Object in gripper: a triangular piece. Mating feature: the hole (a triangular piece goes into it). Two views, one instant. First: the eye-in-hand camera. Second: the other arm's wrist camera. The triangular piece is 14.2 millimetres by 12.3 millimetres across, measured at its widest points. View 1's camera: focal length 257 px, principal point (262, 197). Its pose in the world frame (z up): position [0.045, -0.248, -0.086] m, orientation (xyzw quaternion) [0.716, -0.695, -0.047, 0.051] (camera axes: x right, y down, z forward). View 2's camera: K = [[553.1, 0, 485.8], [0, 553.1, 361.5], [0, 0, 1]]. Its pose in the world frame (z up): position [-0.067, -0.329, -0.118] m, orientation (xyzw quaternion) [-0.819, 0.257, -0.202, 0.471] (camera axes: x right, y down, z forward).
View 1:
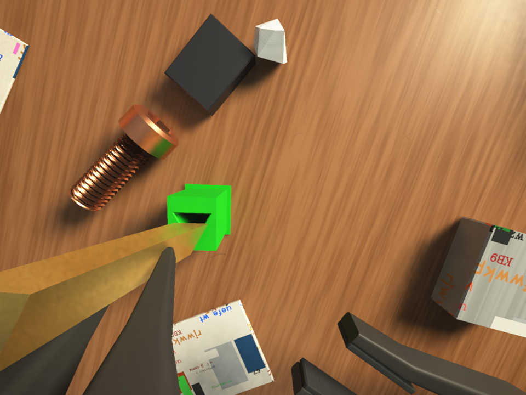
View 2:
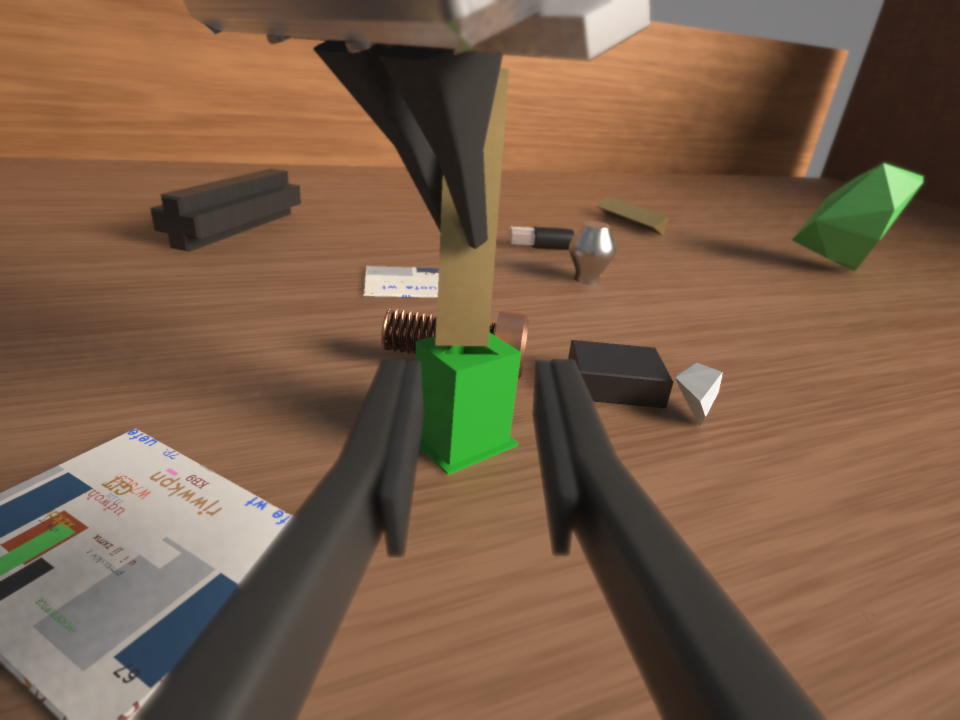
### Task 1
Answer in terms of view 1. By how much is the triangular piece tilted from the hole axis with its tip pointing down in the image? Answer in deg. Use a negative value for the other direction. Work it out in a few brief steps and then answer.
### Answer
Tip at (190, 233)
50 mm back along its center line: (88, 277)
If it were straight, that would be at (123, 301)
The difference has a component of 22.5 px up in the image
At about 4.63 px/mm, that's 22.5 / 4.63 = 4.9 mm
Its rear end leans asin(4.9 / 50) = 6° that way, so its tip points down in the image
=> 6
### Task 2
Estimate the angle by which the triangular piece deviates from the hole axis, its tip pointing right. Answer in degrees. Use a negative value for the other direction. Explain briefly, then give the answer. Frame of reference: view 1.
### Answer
Tip at (190, 233)
50 mm back along its center line: (88, 277)
If it were straight, that would be at (123, 301)
The difference has a component of 35.3 px left
At about 4.9 px/mm, that's 35.3 / 4.9 = 7.2 mm
Its rear end leans asin(7.2 / 50) = 8° that way, so its tip points right
=> 8
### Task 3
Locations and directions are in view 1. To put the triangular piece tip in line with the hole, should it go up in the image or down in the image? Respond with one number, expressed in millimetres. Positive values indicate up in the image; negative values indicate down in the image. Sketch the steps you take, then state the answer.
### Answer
Tip at (190, 233), hole at (191, 223)
Gap along the axis ≈ 2.5 mm
Pushed straight in, it lands at (192, 231)
Its miss has a component of 8.0 px down in the image
Scale that way ≈ 2.4 px/mm
Offset = 8.0 / 2.4 = 3.3 mm
=> 3.3
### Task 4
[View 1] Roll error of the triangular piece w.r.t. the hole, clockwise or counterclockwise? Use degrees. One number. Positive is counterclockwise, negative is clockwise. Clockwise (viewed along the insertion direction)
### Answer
2
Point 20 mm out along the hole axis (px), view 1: (175, 238)
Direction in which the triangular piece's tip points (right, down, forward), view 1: [0.14, -0.04, 0.99]
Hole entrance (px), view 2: (468, 346)
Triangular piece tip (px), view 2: (459, 341)
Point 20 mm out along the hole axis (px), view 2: (474, 278)
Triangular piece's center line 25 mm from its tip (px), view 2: (465, 249)
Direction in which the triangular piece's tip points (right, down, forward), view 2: [-0.07, 0.95, 0.31]
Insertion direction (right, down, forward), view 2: [-0.09, 0.88, 0.47]
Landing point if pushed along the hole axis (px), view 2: (459, 349)
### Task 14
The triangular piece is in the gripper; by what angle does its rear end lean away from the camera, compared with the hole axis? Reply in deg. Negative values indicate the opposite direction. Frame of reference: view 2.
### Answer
10
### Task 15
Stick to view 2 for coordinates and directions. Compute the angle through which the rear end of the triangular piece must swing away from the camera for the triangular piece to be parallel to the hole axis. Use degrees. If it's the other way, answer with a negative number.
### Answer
-10
